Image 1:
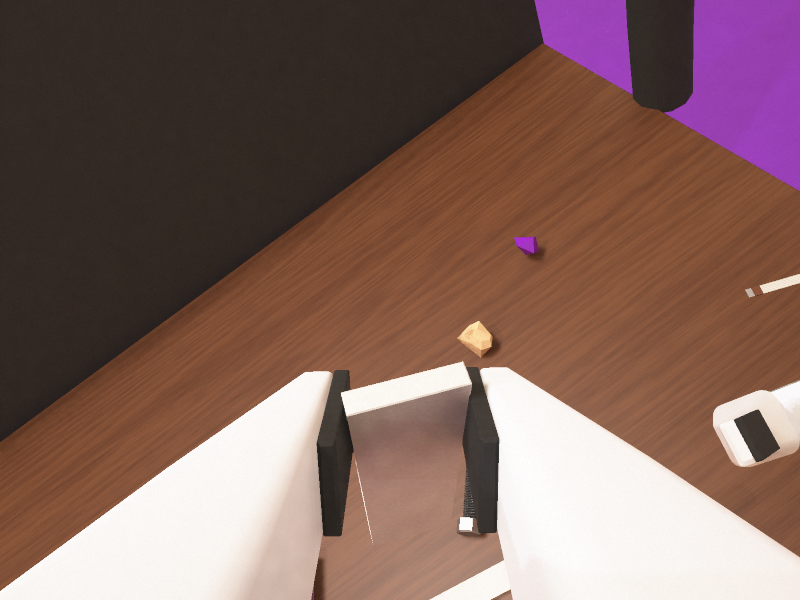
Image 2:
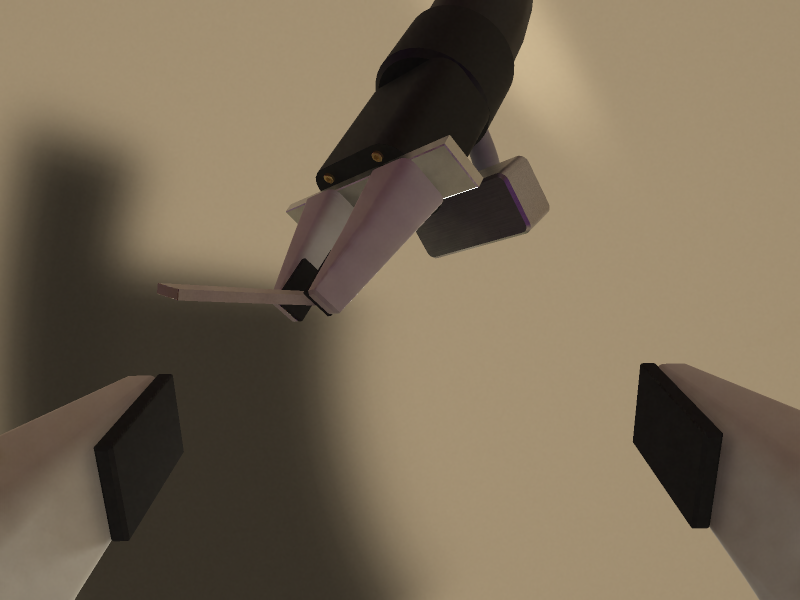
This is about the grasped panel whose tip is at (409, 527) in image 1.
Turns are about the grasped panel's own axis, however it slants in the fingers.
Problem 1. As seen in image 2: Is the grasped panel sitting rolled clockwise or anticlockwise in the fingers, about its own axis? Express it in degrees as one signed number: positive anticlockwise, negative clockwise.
-15
